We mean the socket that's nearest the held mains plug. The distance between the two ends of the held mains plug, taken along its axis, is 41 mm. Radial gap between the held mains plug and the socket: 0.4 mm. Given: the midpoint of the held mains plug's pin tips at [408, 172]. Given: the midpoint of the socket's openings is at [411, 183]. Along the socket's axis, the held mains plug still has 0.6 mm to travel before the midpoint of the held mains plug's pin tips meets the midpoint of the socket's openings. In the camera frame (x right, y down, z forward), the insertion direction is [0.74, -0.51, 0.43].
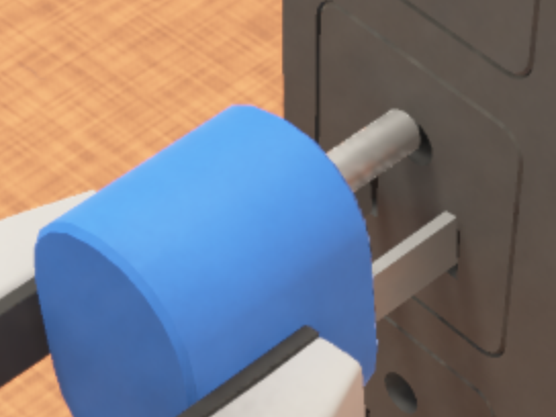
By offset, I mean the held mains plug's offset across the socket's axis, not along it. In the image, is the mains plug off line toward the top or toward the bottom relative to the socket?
Toward the top

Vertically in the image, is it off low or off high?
High

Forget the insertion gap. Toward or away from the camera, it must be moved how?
Away from the camera

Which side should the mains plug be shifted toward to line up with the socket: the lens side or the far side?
the far side

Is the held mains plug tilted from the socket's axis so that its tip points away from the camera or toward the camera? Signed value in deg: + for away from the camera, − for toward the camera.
1

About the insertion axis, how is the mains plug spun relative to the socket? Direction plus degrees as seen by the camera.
CCW 5°

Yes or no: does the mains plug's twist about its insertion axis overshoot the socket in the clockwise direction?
No

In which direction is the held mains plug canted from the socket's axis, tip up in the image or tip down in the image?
Up

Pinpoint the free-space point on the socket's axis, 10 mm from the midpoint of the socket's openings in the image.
[341, 226]

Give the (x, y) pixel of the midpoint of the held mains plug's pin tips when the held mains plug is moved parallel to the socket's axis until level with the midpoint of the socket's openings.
[413, 169]

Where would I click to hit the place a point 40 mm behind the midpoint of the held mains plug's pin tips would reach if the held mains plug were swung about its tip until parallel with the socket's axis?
[109, 356]

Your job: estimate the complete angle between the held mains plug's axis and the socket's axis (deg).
3 degrees
